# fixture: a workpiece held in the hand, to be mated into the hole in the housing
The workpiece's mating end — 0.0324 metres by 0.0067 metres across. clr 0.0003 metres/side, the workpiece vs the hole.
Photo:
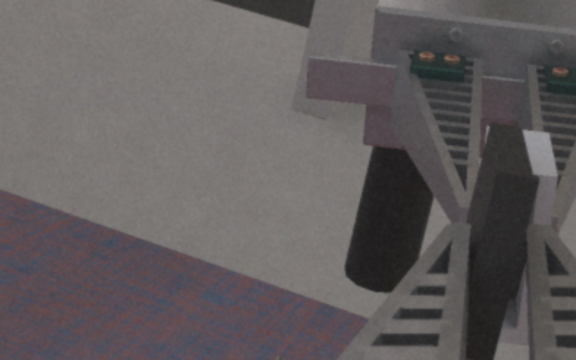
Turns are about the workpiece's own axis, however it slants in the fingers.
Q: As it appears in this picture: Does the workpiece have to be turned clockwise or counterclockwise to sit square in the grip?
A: Counterclockwise
